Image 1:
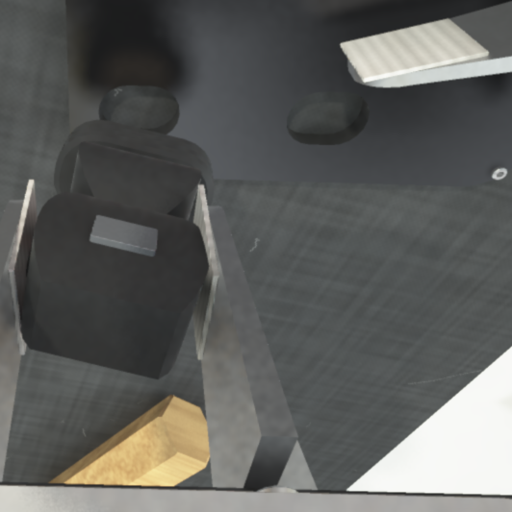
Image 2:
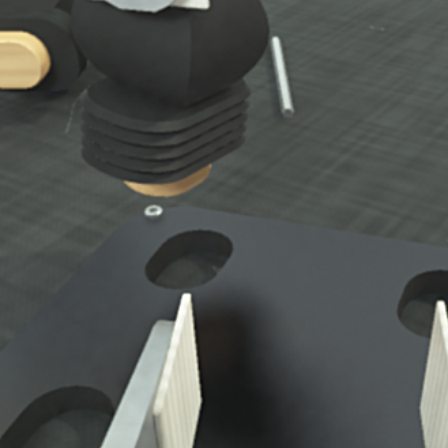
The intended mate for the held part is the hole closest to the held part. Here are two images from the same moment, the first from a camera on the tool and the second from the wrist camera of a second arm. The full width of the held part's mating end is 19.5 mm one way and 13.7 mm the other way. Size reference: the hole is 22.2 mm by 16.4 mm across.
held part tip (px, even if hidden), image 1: x=138, y=159
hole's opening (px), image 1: x=139, y=113
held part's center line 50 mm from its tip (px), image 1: x=115, y=269
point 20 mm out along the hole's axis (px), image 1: x=140, y=152
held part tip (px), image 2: x=166, y=174
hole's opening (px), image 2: x=189, y=258
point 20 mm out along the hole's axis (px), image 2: x=175, y=174
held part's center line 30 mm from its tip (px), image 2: x=175, y=17
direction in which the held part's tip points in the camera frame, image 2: [-0.18, 0.75, 0.63]
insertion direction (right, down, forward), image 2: [0.02, 0.74, 0.67]
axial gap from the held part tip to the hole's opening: 19.4 mm
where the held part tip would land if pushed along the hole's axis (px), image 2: x=180, y=255
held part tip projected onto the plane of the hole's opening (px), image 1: x=137, y=120
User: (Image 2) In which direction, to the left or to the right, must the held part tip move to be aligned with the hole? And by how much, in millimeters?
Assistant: right, 1.8 mm
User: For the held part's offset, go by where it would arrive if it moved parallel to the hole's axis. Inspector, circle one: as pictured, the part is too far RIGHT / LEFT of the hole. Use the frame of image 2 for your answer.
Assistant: Left
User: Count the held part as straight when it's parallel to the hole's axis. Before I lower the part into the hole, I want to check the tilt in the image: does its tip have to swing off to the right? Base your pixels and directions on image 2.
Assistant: Yes
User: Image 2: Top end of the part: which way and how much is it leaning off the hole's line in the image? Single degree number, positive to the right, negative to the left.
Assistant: 12°
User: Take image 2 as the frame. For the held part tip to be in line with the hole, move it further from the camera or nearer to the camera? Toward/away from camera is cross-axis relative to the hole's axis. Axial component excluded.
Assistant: nearer
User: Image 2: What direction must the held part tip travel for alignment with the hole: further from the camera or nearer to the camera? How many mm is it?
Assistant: nearer, 1.4 mm
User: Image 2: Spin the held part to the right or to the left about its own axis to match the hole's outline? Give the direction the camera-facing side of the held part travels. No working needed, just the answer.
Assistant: right
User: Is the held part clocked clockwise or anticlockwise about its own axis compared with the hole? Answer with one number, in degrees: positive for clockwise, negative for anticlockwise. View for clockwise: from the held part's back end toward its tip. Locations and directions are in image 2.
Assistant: 10
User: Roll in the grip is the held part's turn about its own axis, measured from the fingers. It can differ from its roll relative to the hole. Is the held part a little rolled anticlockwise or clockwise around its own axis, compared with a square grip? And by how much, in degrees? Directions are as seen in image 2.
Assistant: clockwise, 10°
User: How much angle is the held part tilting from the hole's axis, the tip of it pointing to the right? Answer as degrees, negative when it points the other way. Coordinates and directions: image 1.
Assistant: 5
